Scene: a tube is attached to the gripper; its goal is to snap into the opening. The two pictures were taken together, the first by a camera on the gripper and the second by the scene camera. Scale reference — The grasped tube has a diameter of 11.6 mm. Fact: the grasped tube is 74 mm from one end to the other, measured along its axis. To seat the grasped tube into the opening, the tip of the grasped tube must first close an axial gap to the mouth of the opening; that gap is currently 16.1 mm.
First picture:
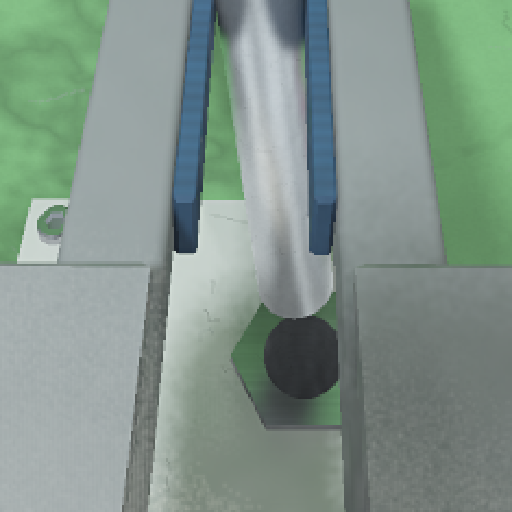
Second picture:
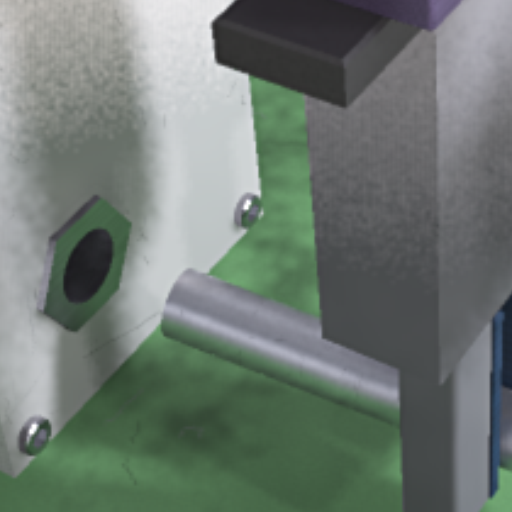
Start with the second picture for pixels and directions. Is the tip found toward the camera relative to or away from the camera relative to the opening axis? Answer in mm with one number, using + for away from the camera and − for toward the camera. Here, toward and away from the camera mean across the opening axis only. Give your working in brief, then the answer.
The second picture: tip at (178, 302), opening at (88, 266)
The first picture: tip at (295, 283), opening at (304, 355)
Let g be the gap along the axis, d the offset away from the second picture's camera, and s the offset downward in the second picture
s ≈ -0.2 mm
In the second picture it looks 15.2 mm out along the axis: 0.85 g + 0.52 d = 15.2
In the first picture it looks -2.0 mm across the axis (right is positive): -0.69 d + 0.73 s = -2.0
Solving: g = 16.2 mm, d = 2.7 mm
So: 2.7

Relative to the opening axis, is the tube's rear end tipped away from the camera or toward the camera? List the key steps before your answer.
If it were straight, the tube would be seen about 62° from end-on
It's seen about 71° from end-on
Its rear end leans 71 - 62 = 9° away from the camera, so its tip points toward the camera
So: Away
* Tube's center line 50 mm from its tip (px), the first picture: (262, 24)
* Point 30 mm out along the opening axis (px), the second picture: (243, 331)
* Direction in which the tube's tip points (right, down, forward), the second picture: [-0.91, -0.34, 0.25]
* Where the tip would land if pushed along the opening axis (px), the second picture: (97, 268)
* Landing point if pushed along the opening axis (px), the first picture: (292, 341)
